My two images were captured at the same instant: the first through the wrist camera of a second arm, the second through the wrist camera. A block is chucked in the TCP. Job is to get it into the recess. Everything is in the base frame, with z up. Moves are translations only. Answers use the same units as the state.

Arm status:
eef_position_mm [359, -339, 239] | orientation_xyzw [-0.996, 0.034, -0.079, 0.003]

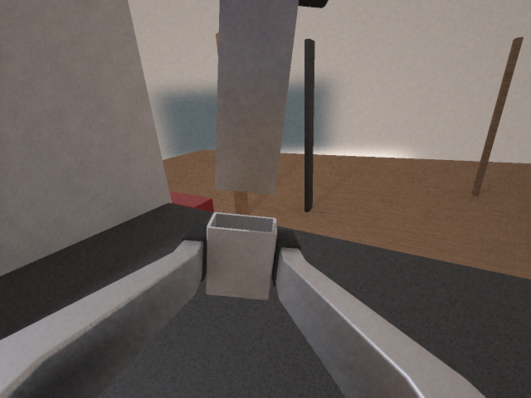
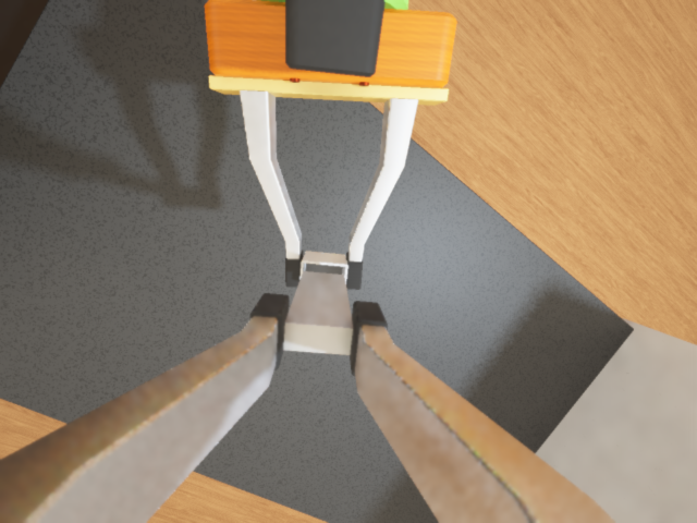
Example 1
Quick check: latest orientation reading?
[-0.996, 0.034, -0.079, 0.003]
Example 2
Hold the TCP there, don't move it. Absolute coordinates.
[359, -339, 239]
